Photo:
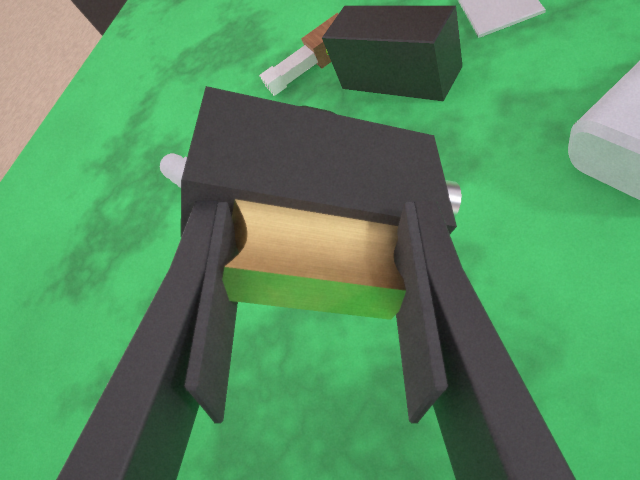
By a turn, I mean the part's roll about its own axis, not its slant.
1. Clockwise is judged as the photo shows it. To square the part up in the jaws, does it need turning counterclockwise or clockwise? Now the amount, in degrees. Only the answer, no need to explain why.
15 degrees counterclockwise

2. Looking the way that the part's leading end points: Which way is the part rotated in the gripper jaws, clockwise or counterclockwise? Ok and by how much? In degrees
15 degrees clockwise

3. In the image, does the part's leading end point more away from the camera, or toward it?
Away

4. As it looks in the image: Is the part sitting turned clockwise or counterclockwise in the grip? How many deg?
15 degrees clockwise

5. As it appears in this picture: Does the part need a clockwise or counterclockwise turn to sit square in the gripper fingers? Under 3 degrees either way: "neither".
Counterclockwise
